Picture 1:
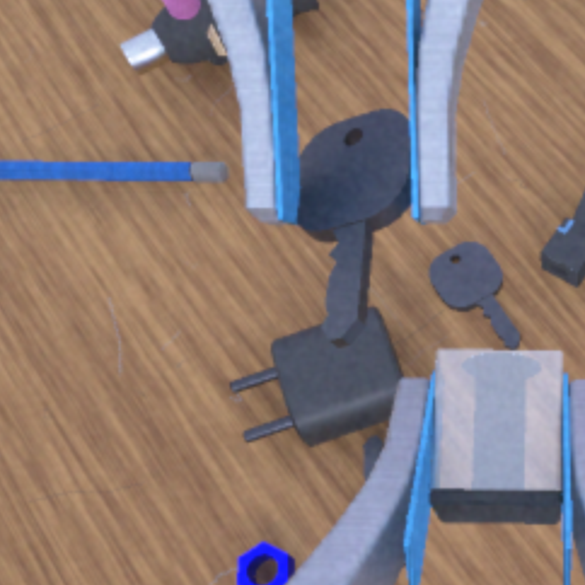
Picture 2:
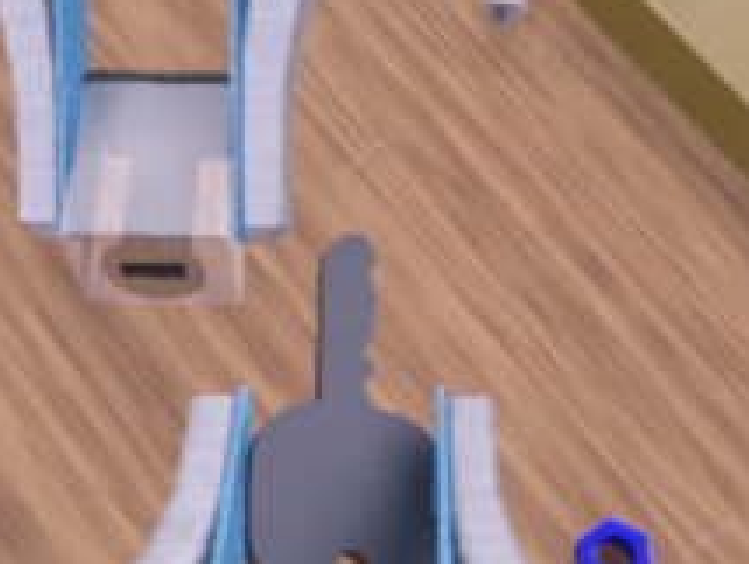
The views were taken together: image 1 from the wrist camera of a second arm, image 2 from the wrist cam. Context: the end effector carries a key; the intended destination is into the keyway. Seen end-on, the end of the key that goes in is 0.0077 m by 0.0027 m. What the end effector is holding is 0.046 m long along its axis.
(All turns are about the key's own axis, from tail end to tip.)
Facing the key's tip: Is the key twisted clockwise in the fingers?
no

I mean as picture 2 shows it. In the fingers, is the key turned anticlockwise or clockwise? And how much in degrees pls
21 degrees clockwise

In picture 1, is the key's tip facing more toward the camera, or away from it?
toward
